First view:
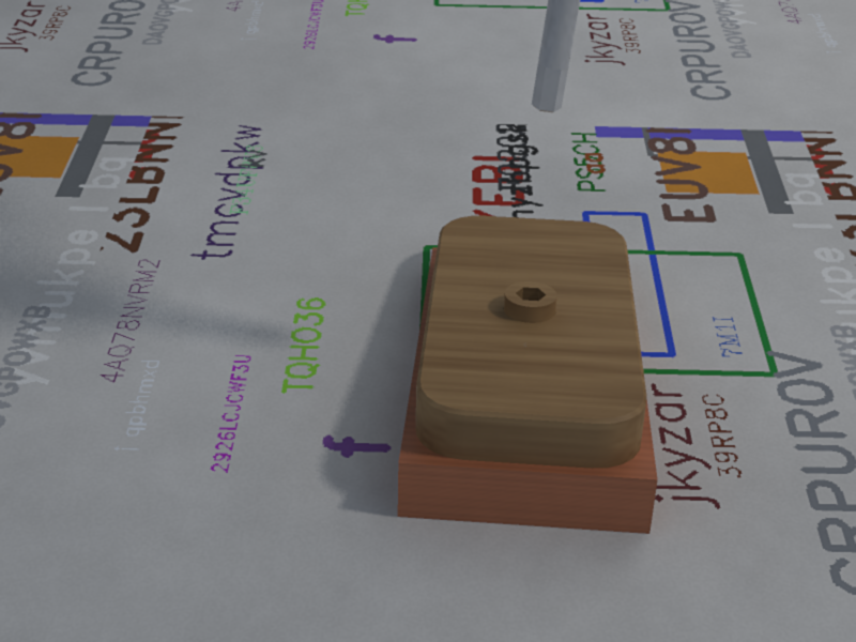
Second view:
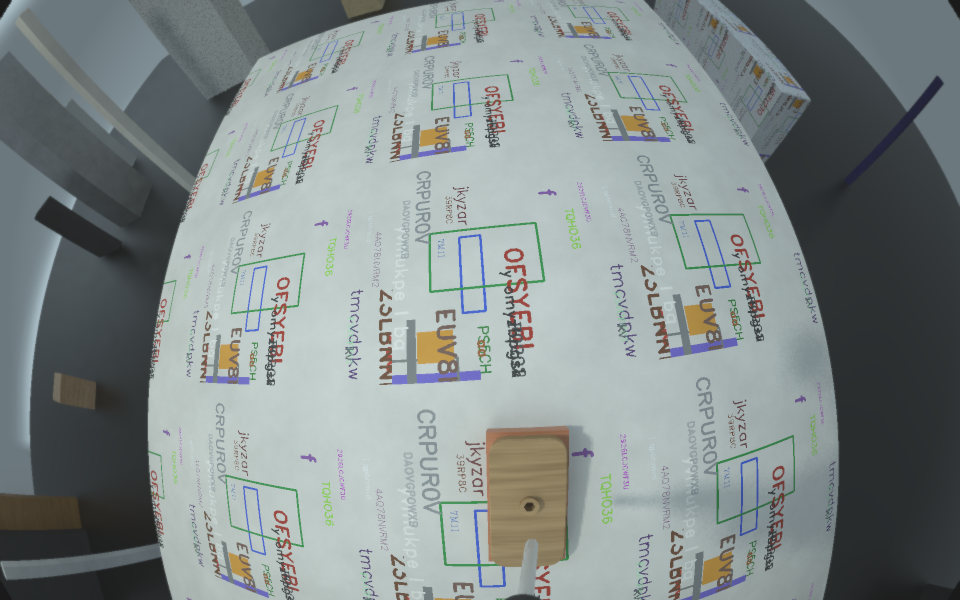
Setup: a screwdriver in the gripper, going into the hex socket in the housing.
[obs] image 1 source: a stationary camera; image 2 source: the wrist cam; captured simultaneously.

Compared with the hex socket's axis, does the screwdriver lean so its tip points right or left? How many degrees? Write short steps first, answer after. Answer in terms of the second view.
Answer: Tip at [531, 543]
30 mm back along its center line: [528, 574]
If it were straight, that would be at [534, 575]
The difference has a component of 5.9 px left
At about 2.37 px/mm, that's 5.9 / 2.37 = 2.5 mm
Its tail end leans asin(2.5 / 30) = 5° that way, so its tip points right
Answer: 5° right
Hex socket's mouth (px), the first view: [530, 294]
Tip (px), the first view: [546, 107]
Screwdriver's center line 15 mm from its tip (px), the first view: [557, 41]
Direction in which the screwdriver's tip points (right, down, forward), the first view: [-0.11, 0.85, 0.52]
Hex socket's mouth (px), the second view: [529, 507]
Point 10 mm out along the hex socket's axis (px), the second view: [530, 513]
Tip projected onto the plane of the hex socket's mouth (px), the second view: [529, 508]
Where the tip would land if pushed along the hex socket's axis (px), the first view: [532, 292]
